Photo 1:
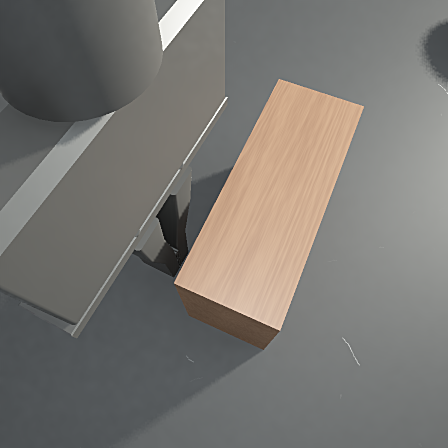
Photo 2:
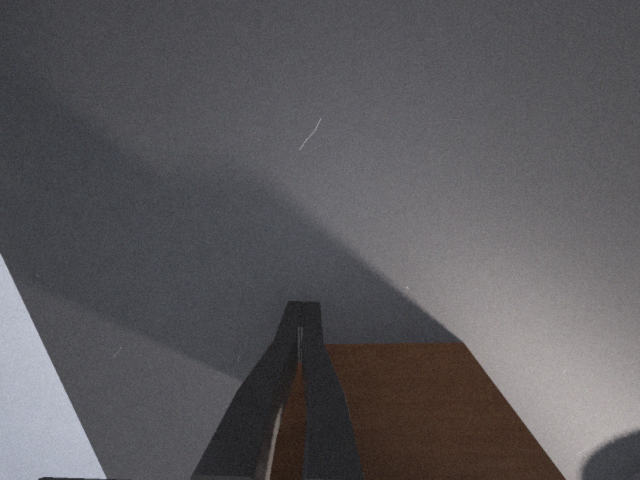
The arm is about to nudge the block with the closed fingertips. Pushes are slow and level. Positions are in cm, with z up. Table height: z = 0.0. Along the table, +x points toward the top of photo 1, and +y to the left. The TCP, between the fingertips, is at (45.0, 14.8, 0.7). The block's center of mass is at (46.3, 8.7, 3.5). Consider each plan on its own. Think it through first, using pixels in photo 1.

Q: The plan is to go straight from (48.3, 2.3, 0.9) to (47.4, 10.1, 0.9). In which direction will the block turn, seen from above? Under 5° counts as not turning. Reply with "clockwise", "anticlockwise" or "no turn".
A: Center of mass: (271, 217)
Path: (364, 206) to (243, 219)
Looking along the push, its line passes 1.3 cm right of the center of mass.
Pushing on the right turns it counterclockwise.
Answer: anticlockwise

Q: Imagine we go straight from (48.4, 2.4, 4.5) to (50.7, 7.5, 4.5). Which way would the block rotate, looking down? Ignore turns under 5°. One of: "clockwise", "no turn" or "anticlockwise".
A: Center of mass: (271, 217)
Path: (384, 175) to (288, 141)
Looking along the push, its line passes 4.5 cm right of the center of mass.
Pushing on the right turns it counterclockwise.
Answer: anticlockwise

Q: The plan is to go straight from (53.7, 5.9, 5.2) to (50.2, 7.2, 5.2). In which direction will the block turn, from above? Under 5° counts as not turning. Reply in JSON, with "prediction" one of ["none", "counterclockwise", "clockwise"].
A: Center of mass: (271, 217)
Path: (313, 92) to (297, 141)
Looking along the push, its line passes 0.1 cm left of the center of mass.
That leaves almost no lever to turn it.
Answer: {"prediction": "none"}
